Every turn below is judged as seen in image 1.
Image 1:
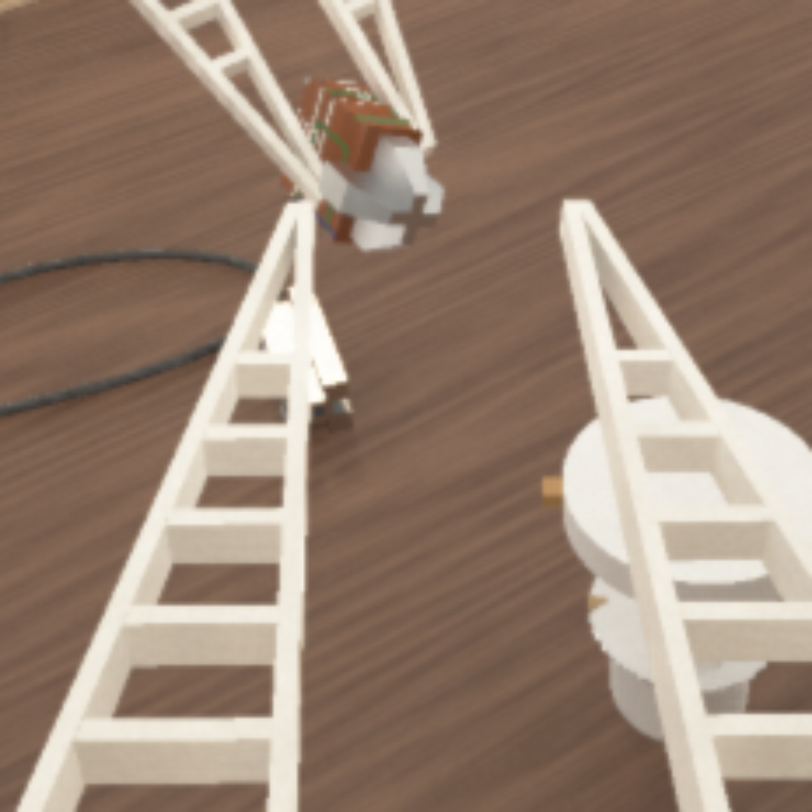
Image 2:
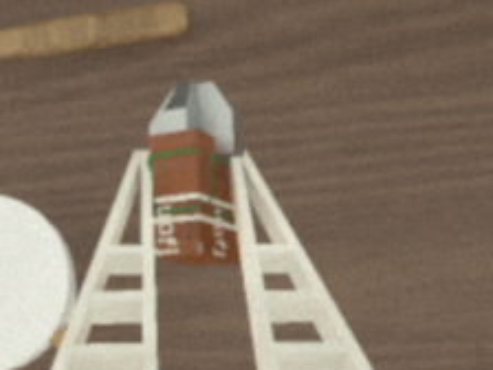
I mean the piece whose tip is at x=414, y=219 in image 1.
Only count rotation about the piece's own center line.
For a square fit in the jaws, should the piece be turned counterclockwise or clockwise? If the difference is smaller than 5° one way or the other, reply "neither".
counterclockwise
